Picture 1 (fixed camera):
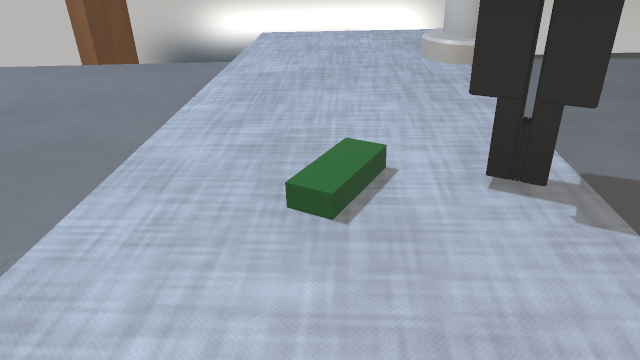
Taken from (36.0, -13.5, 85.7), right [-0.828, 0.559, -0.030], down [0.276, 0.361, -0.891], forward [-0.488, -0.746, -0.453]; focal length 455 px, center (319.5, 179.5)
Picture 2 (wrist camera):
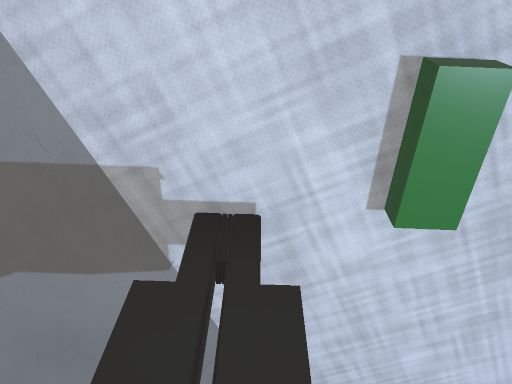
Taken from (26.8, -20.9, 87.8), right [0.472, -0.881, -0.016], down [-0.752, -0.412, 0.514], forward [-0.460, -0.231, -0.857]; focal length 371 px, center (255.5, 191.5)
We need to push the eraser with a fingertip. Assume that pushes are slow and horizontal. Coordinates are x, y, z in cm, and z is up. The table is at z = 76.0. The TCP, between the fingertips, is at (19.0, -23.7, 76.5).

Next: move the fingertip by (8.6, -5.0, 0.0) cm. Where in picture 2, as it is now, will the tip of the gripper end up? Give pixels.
(505, 85)

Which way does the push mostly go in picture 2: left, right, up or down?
right

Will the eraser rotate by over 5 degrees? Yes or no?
Yes
